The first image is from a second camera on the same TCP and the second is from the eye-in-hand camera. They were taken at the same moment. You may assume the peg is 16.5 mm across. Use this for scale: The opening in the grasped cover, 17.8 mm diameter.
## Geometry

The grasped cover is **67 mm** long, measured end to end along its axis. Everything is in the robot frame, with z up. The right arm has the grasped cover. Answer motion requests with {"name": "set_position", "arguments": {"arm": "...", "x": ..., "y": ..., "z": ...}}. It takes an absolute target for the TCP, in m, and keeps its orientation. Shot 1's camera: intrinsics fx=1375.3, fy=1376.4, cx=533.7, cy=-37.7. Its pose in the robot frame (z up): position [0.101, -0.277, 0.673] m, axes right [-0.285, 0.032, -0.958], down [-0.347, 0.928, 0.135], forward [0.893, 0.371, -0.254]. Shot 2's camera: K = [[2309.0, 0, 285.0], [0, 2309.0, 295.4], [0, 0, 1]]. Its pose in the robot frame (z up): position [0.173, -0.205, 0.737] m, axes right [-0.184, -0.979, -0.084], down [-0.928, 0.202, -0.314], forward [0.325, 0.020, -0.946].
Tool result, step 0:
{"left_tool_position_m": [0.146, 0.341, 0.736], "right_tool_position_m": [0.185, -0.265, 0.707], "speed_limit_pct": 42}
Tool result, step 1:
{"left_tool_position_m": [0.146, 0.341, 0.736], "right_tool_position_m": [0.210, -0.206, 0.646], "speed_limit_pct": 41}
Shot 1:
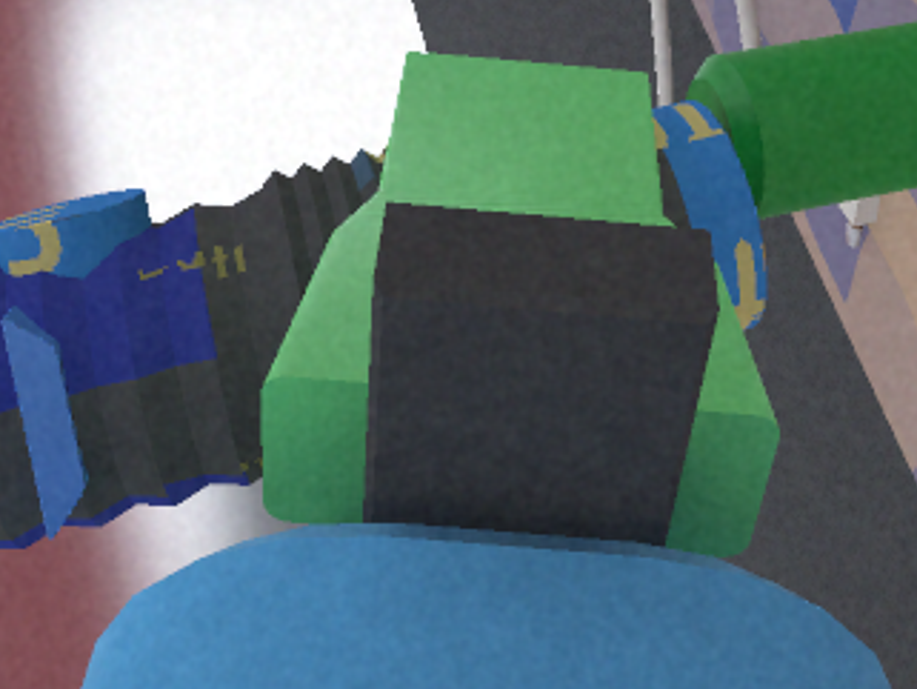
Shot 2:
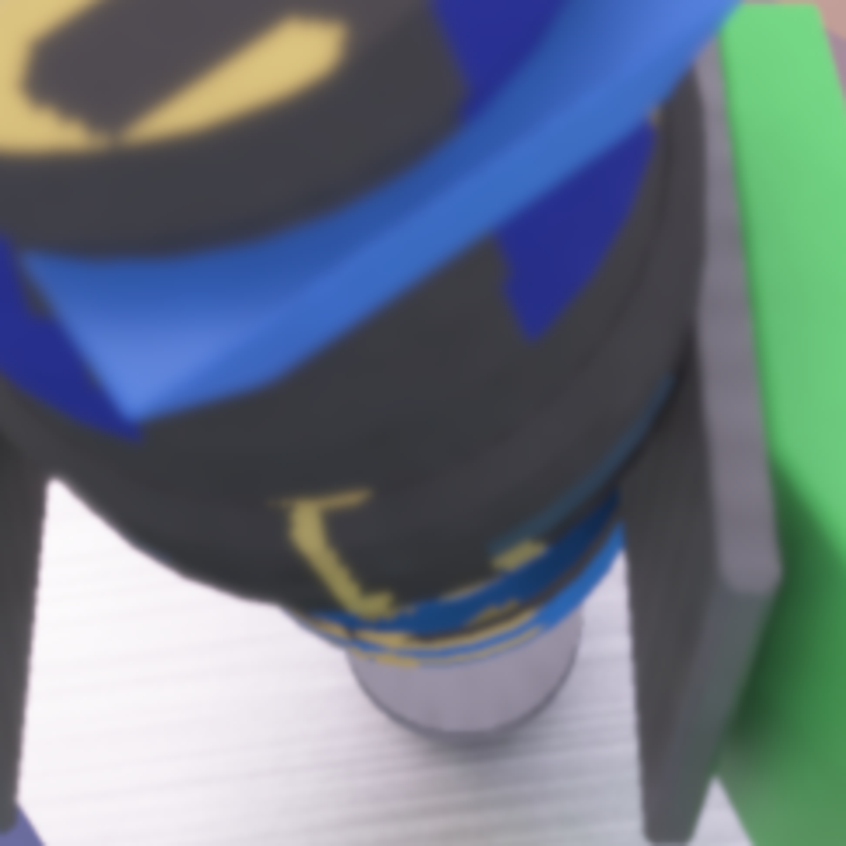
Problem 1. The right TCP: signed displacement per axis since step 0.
[0.025, 0.059, -0.061]
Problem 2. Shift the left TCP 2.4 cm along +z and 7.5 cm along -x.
{"name": "set_position", "arguments": {"arm": "left", "x": 0.071, "y": 0.341, "z": 0.760}}
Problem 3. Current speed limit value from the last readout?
41%
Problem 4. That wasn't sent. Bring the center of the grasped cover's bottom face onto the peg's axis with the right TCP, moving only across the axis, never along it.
{"name": "set_position", "arguments": {"arm": "right", "x": 0.219, "y": -0.208, "z": 0.646}}
